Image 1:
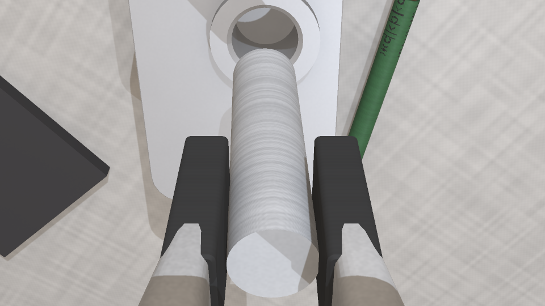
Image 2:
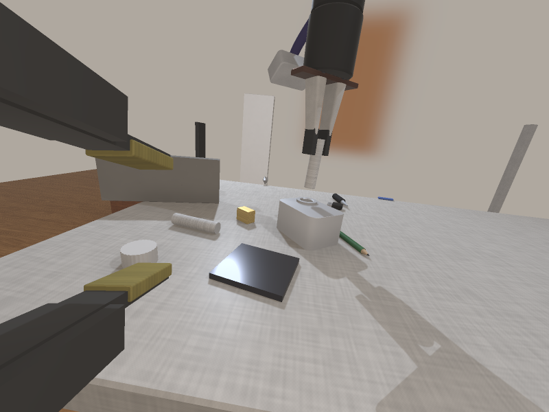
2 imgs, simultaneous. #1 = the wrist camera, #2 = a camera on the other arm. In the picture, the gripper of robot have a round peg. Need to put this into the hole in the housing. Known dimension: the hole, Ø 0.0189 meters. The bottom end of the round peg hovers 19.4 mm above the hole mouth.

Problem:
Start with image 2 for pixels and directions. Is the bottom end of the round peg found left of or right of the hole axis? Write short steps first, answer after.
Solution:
Tip at [309, 187], hole at [306, 199]
Gap along the axis ≈ 19.4 mm
Pushed straight in, it lands at [307, 200]
Its miss has a component of 0.7 px right
Scale that way ≈ 0.67 px/mm
Offset = 0.7 / 0.67 = 1.0 mm
Answer: right
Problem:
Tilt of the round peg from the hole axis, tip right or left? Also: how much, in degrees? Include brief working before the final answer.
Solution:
Tip at [309, 187]
50 mm back along its center line: [316, 152]
If it were straight, that would be at [314, 152]
The difference has a component of 1.6 px right
At about 0.73 px/mm, that's 1.6 / 0.73 = 2.2 mm
Its rear end leans asin(2.2 / 50) = 3° that way, so its tip points left
Answer: left, 3°
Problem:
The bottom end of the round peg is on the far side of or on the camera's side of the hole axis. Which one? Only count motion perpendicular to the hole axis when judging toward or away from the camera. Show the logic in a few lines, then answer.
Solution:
Image 2: tip at [309, 187], hole at [306, 199]
Image 1: tip at [264, 76], hole at [264, 41]
Let g be the gap along the axis, d the offset away from image 2's camera, and s the offset to the right in image 2
s ≈ 1.0 mm
In image 2 it looks 18.4 mm out along the axis: 0.97 g + 0.26 d = 18.4
In image 1 it looks 9.0 mm out along the axis: 0.39 g - 0.71 d + 0.59 s = 9.0
Solving: g = 19.3 mm, d = -1.2 mm
Answer: camera's side
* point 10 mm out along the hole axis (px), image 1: [264, 56]
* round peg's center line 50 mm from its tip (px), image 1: [270, 197]
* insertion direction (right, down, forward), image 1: [0.00, -0.54, 0.84]
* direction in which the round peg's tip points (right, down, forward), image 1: [-0.03, -0.57, 0.82]
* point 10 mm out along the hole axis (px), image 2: [307, 193]
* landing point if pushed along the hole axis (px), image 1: [264, 46]
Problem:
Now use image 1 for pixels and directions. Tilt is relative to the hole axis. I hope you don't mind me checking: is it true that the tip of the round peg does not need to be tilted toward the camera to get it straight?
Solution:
Yes
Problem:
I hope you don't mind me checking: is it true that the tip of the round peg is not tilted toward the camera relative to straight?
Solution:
No
